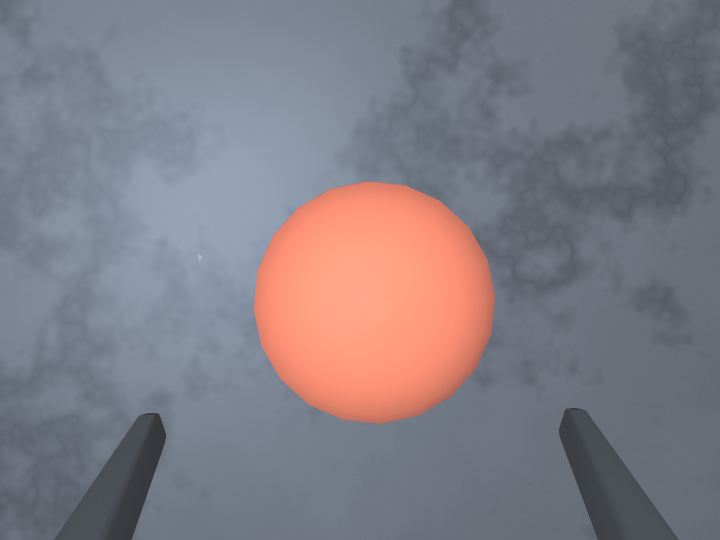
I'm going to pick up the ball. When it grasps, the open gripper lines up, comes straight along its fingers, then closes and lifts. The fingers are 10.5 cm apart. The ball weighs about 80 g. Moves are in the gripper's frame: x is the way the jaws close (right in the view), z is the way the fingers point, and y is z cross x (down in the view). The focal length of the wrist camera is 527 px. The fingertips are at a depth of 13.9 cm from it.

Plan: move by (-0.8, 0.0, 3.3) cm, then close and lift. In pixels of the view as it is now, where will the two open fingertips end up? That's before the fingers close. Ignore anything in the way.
(168, 341) and (502, 337)

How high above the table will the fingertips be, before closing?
0.8 cm

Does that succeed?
No.
